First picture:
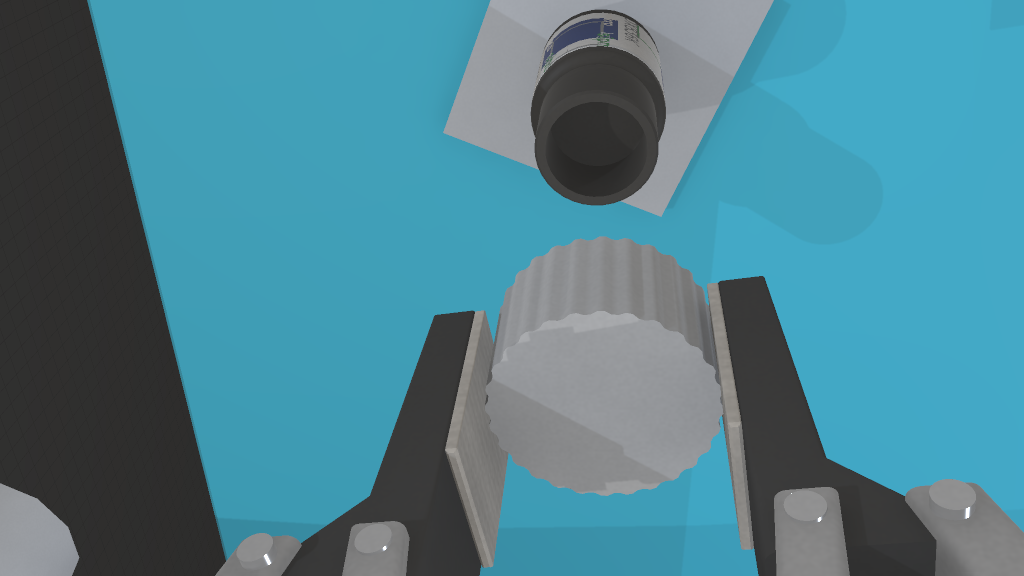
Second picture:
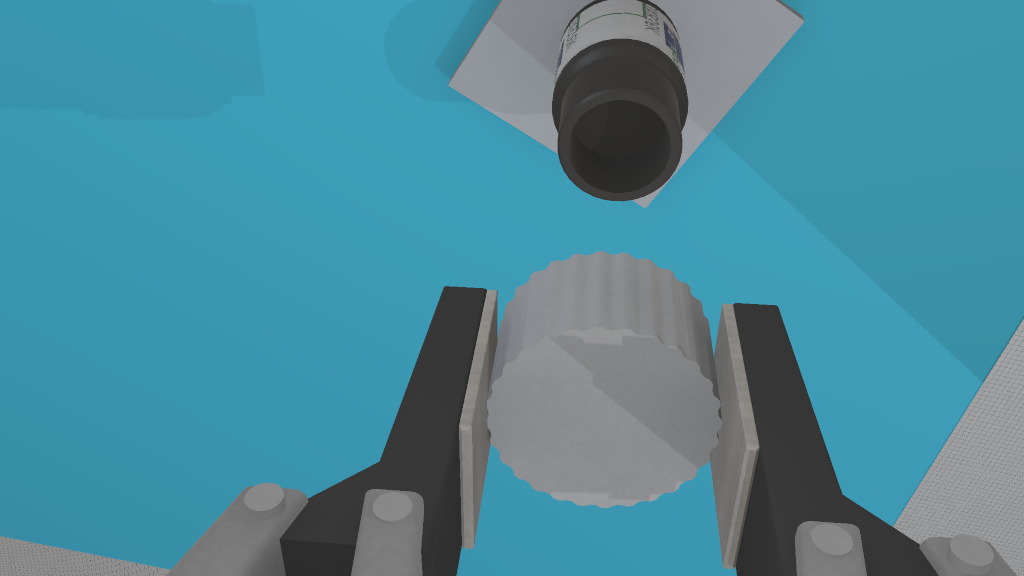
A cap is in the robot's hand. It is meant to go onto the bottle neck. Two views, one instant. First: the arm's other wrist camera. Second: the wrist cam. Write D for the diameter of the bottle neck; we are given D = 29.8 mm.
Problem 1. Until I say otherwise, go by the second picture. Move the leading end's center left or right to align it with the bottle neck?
Right

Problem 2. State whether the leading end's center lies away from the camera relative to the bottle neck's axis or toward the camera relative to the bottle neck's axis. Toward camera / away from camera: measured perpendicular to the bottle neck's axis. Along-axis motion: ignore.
Toward

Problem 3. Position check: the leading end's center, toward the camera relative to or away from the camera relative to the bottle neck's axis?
Toward

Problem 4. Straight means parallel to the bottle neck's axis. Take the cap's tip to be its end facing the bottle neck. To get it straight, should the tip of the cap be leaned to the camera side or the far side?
Lean it 2° to the camera side.

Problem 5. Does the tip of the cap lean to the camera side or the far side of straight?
It leans to the far side, by 2°.

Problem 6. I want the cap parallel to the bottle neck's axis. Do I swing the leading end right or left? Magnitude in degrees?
0 degrees
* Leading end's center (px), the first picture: [604, 328]
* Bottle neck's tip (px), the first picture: [596, 150]
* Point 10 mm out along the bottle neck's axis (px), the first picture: [595, 167]
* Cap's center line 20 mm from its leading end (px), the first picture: [602, 403]
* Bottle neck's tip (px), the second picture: [619, 147]
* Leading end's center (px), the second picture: [603, 341]
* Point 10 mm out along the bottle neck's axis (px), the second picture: [619, 167]
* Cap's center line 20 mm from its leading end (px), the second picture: [602, 417]
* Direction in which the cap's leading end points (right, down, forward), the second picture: [0.09, -0.54, 0.84]
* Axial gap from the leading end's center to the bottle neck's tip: 76.9 mm
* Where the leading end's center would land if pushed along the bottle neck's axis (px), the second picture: [608, 144]
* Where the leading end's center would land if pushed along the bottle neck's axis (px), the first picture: [607, 151]
